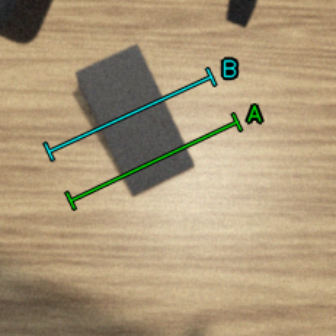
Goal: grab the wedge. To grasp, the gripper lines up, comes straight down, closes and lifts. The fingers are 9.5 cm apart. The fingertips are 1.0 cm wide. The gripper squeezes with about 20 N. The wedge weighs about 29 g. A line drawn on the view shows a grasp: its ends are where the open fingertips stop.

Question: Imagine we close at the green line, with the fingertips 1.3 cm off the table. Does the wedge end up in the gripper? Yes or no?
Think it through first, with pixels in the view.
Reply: Open fingertips: [70, 200] and [237, 122]
Way in: clear.
Between the pads: nothing. They close 0.6 cm short of it.
Answer: No
